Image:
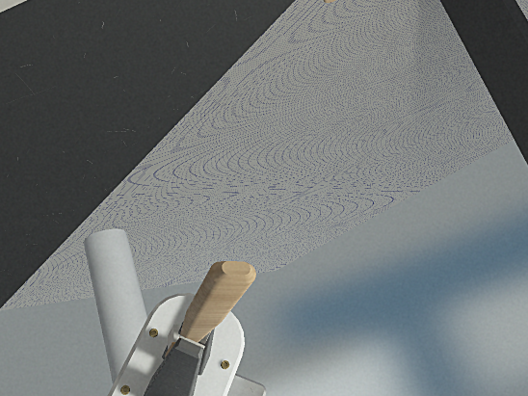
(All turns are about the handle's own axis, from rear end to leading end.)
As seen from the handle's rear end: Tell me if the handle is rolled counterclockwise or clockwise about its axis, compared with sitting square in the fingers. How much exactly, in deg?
clockwise, 25°
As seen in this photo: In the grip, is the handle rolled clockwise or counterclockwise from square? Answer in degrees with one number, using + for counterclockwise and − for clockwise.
+25
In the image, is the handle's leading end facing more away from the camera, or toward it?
toward
